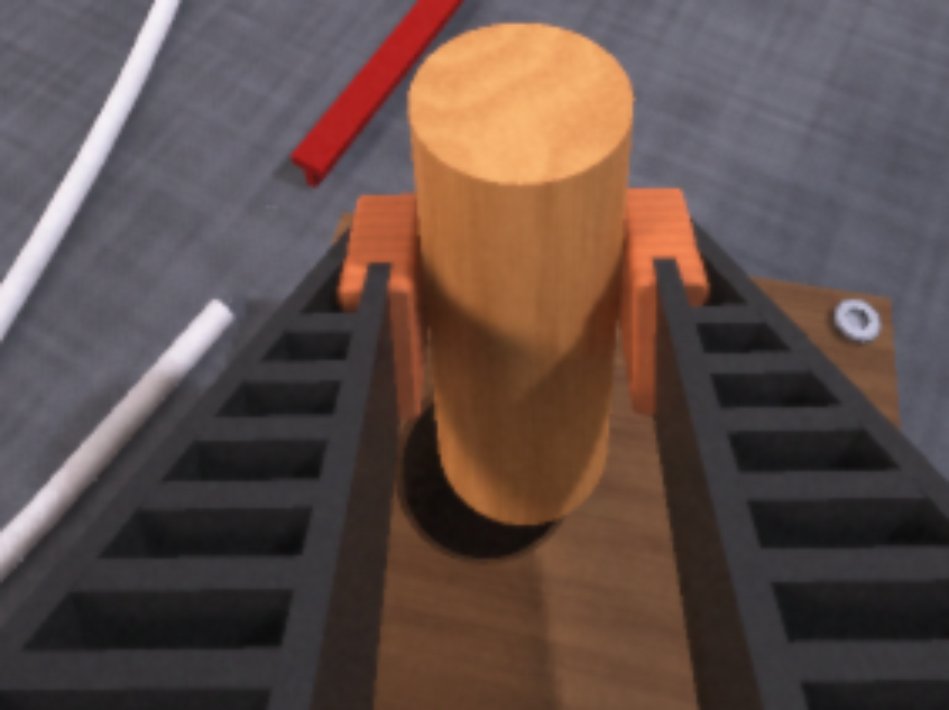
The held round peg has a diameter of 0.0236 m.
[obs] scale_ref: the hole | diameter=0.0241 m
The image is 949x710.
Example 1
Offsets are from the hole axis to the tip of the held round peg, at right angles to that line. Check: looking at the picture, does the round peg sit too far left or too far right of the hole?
Too far right

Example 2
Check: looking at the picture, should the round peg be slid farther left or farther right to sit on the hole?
Farther left

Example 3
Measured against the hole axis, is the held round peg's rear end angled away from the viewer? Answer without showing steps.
Yes

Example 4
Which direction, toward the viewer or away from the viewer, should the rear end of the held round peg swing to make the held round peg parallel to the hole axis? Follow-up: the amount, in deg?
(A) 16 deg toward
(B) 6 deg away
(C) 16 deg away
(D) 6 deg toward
D

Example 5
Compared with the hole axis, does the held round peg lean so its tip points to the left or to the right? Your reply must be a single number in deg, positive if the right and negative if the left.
-1

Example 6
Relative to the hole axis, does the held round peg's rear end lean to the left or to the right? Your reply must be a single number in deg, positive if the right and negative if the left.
1

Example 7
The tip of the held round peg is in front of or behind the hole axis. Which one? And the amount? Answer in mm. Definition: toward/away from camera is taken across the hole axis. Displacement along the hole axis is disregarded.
1.7 mm behind

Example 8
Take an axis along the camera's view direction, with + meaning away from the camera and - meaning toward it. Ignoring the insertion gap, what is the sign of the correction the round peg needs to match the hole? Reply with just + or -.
-
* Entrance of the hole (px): [486, 462]
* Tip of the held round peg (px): [522, 438]
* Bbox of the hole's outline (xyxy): [401, 379, 571, 555]
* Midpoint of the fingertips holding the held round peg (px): [521, 252]
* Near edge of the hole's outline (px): [490, 555]
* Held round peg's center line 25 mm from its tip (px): [522, 333]
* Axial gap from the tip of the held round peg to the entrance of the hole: 2.9 mm
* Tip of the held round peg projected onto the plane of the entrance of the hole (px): [523, 447]
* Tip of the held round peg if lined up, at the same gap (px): [485, 454]
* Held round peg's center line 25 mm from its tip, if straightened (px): [519, 353]
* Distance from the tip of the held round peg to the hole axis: 5.6 mm
